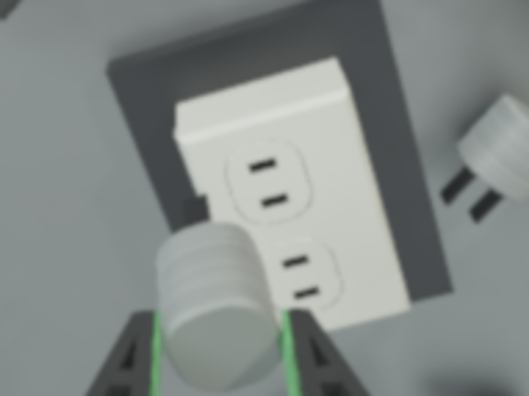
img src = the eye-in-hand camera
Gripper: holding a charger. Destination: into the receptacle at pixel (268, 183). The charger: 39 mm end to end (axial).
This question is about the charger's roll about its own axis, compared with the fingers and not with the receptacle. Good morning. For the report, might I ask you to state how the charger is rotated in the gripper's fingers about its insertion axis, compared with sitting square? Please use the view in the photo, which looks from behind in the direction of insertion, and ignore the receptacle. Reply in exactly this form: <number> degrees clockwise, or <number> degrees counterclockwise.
19.4 degrees counterclockwise
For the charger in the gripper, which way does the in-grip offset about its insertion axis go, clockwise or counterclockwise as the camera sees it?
counterclockwise
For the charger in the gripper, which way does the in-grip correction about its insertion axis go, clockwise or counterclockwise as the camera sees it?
clockwise
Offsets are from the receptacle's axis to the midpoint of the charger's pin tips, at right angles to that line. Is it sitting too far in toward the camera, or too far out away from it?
Too far in toward the camera
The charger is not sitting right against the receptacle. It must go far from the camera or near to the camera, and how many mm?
Far from the camera, by 13 mm.
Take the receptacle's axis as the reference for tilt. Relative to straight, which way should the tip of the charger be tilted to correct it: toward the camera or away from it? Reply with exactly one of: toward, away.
away
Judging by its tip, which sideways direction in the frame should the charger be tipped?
Right
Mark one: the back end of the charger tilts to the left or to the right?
right
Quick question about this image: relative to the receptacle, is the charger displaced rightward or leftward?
It's displaced leftward.
